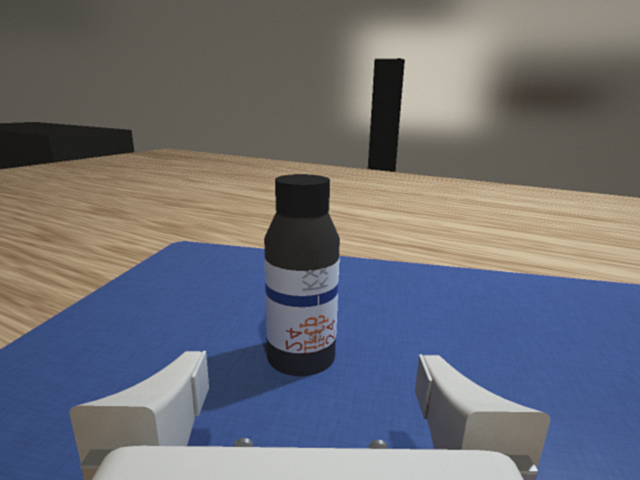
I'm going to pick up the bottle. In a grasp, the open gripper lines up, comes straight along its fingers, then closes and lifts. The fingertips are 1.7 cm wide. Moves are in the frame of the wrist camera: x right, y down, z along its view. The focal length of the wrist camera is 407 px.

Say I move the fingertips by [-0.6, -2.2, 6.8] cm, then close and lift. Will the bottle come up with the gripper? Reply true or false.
true

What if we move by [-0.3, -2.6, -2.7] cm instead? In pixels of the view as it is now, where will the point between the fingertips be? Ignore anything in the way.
[300, 315]

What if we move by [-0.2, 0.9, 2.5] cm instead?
[309, 373]
